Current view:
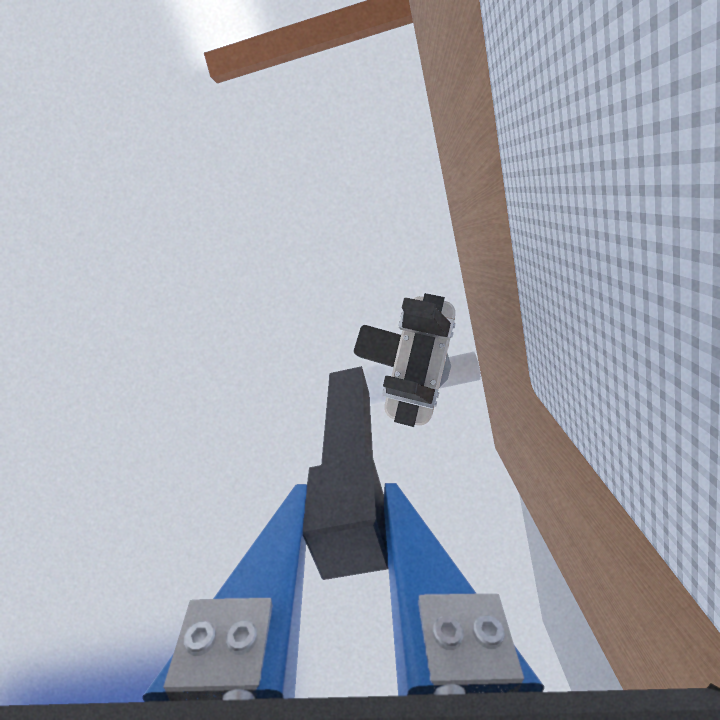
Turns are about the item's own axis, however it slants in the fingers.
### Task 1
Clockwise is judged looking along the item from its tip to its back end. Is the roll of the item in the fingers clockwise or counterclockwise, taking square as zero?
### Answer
Clockwise
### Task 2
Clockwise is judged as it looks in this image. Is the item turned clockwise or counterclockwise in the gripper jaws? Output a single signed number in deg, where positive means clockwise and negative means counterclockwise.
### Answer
-14
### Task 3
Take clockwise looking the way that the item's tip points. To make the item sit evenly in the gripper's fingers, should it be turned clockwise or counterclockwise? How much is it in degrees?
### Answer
14° clockwise
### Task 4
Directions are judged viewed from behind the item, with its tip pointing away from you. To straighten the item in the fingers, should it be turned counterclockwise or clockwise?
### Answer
Clockwise
